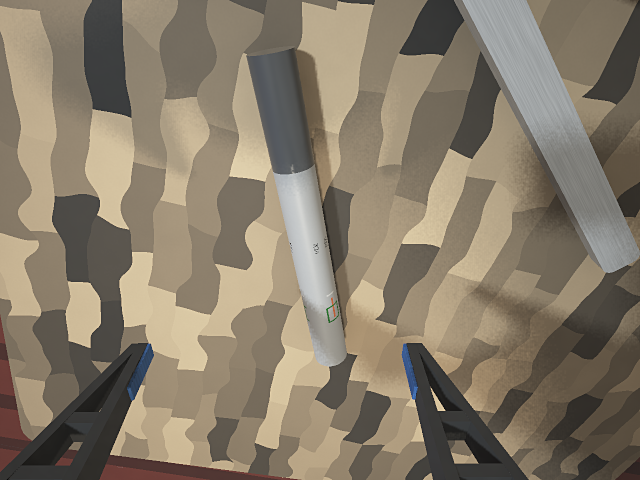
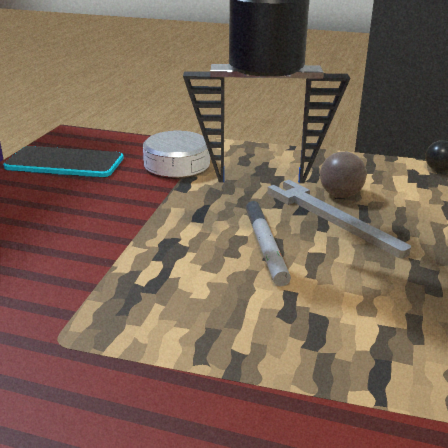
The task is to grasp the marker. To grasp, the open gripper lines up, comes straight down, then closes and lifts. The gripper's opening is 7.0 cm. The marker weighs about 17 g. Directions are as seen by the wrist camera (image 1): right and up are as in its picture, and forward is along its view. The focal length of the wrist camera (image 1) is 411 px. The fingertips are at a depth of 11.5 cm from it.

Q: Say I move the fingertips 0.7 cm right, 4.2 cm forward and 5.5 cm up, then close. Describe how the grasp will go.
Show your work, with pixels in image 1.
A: Open fingertips: [214, 174] and [398, 175]
Their height above the table: 0.8 cm
Way in: clear.
The fingers overlap it by 0.8 cm from their tips.
Width at the pads: 1.6 cm
Once gripped, the pads press on it about 5° from head-on.
Weight: about 17 g
Center of mass: [306, 233], 2.6 cm horizontally from the middle of where it's gripped
The pads can hold that.
Answer: It's held firmly, and lifts cleanly.
